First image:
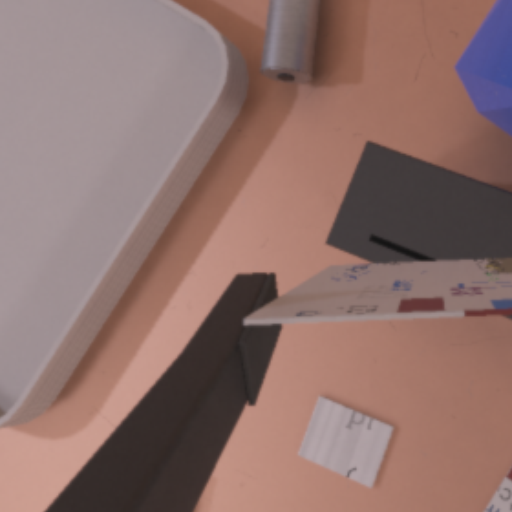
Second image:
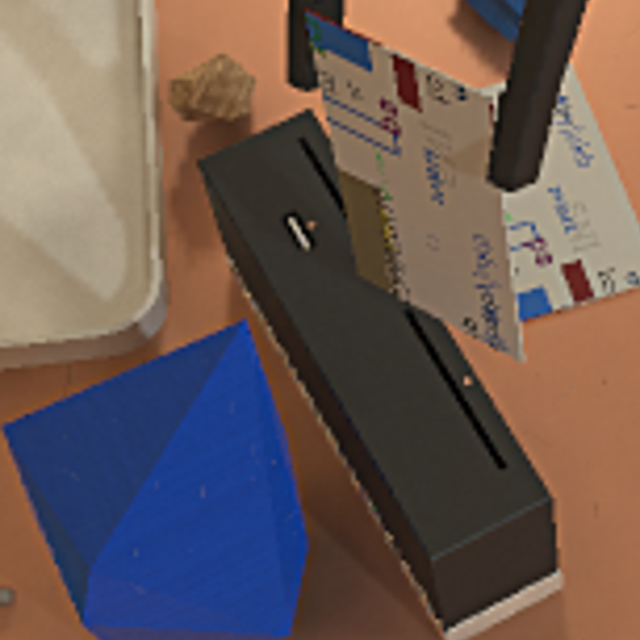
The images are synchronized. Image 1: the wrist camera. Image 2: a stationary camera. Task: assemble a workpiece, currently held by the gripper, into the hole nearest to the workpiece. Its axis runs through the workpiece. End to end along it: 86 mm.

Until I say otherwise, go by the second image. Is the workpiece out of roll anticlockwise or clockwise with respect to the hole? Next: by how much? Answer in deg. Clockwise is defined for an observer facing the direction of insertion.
24° anticlockwise
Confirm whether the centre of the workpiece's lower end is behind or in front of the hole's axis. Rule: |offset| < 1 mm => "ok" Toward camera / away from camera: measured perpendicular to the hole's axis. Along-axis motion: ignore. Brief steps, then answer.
Tip at [440, 318], hole at [454, 388]
Gap along the axis ≈ 34.9 mm
Pushed straight in, it lands at [450, 382]
Its miss has a component of 6.1 px away from the viewer
Scale that way ≈ 3.32 px/mm
Offset = 6.1 / 3.32 = 1.8 mm
Answer: behind
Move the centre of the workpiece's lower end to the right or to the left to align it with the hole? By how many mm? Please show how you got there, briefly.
Tip at [440, 318], hole at [454, 388]
Gap along the axis ≈ 34.9 mm
Pushed straight in, it lands at [450, 382]
Its miss has a component of 2.2 px to the left
Scale that way ≈ 3.76 px/mm
Offset = 2.2 / 3.76 = 0.6 mm
Answer: 0.6 mm right
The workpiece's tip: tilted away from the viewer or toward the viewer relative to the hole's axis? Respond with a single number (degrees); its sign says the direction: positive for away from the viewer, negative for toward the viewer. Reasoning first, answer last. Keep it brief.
Tip at [440, 318]
50 mm back along its center line: [415, 171]
If it were straight, that would be at [422, 212]
The difference has a component of 44.4 px away from the viewer
At about 3.62 px/mm, that's 44.4 / 3.62 = 12.3 mm
Its rear end leans asin(12.3 / 50) = 14° that way, so its tip points toward the viewer
Answer: -14
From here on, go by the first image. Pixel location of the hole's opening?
[450, 269]
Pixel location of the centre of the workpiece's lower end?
[435, 262]
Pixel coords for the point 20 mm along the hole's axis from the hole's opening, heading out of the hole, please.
[439, 264]
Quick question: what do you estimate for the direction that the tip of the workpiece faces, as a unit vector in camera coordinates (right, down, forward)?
[0.02, 0.00, 1.00]
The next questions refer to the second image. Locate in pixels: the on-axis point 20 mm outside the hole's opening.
[448, 352]
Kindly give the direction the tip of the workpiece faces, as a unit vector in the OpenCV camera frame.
[0.04, 0.65, 0.76]
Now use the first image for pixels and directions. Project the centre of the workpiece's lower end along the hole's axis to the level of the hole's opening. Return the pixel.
[456, 271]
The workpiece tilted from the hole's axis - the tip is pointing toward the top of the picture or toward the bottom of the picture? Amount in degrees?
9° up
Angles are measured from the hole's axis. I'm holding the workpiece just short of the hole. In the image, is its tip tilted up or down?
Up
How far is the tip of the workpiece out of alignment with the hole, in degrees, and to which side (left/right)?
11 degrees, left
